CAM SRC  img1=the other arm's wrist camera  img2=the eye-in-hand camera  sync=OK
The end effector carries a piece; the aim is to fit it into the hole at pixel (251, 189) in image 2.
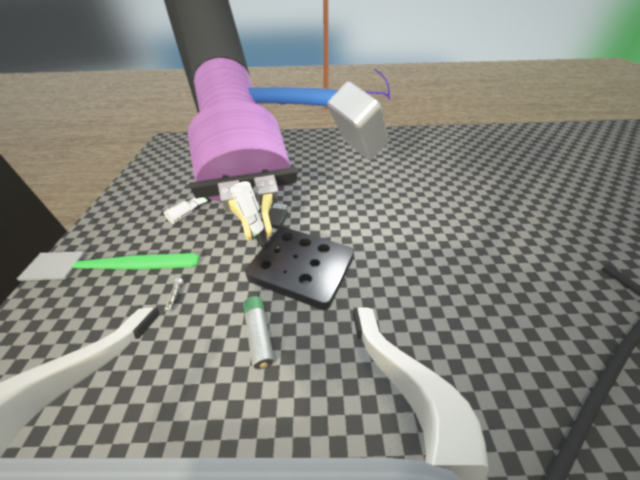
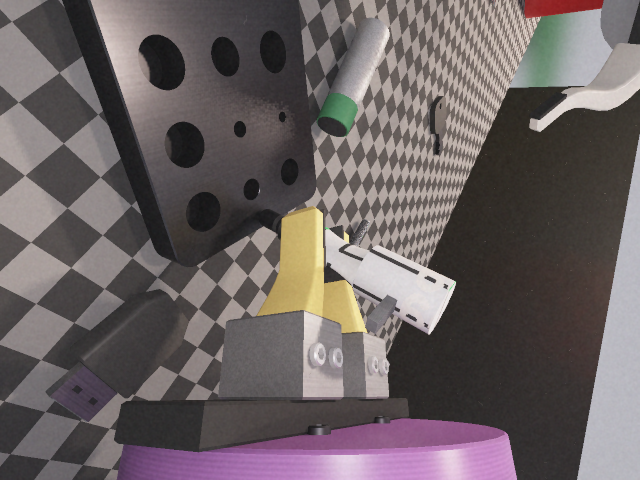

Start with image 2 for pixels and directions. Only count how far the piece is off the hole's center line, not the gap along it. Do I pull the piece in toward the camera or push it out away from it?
Pull it in toward the camera, 7 mm.
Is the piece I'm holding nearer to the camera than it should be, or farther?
It's farther than it should be.
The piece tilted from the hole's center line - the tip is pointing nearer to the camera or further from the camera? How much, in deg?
5 degrees nearer
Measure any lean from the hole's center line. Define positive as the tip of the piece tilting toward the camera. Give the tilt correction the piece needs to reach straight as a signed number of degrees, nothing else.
-5
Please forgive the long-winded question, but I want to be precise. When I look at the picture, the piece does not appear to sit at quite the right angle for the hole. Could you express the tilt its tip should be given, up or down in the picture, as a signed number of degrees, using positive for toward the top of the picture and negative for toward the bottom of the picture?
-11°
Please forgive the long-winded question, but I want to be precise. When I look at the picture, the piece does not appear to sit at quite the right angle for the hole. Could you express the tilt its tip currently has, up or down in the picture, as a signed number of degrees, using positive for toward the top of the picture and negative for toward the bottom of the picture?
+11°
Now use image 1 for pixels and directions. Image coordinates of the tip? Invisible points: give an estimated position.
[265, 248]
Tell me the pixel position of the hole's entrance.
[277, 250]
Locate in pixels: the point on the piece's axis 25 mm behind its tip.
[256, 226]
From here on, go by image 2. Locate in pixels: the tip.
[264, 216]
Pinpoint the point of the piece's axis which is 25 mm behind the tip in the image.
[324, 247]
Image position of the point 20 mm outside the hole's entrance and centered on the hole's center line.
[300, 199]
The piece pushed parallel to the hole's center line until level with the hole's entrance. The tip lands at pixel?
[262, 216]
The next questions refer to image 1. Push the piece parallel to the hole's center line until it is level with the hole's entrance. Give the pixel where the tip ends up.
[265, 248]
